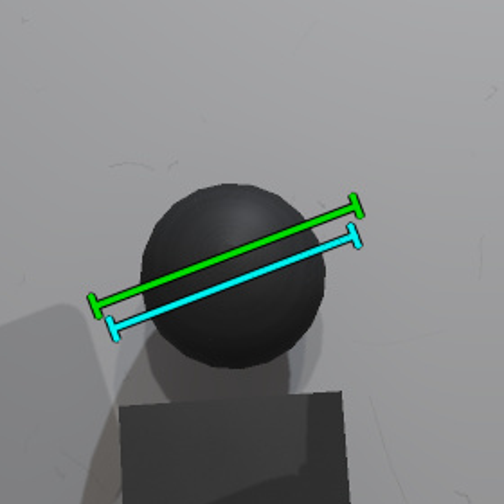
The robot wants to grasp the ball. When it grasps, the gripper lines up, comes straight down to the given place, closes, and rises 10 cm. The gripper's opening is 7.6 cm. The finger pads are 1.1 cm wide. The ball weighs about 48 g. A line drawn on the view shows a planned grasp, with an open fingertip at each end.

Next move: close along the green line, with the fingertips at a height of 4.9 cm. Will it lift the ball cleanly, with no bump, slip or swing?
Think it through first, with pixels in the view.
Open fingertips: (94, 306) and (356, 205)
Way in: clear.
The fingers overlap it by 0.4 cm from their tips.
They meet a corner or a slope.
That's too steep for friction to hold.
Answer: No.
